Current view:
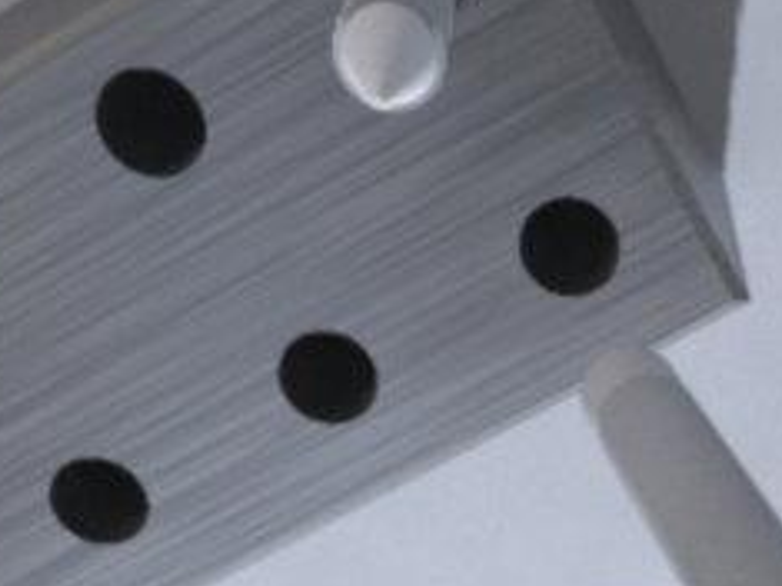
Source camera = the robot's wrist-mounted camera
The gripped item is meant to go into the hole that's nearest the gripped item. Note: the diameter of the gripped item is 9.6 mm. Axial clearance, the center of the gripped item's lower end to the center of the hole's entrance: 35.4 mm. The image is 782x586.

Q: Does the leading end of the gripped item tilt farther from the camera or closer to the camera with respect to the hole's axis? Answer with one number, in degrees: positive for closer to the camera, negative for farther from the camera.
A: -1

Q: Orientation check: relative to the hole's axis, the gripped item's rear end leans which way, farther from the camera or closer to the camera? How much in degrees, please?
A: Closer, 1°

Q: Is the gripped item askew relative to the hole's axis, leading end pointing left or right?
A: Left

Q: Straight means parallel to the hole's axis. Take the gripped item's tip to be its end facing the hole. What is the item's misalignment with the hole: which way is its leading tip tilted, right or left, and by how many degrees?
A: Left, 12 degrees

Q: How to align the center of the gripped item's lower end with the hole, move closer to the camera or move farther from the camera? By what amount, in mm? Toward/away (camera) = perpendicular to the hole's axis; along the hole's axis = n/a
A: Closer, 1.5 mm

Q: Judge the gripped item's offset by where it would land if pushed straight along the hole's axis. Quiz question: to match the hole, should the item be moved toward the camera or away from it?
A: Toward it
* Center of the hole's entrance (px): [569, 247]
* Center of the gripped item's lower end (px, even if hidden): [627, 392]
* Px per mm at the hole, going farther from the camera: 9.3
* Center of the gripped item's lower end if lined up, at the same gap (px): [571, 378]
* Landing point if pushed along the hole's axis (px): [618, 261]
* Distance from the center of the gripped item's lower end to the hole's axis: 5.3 mm
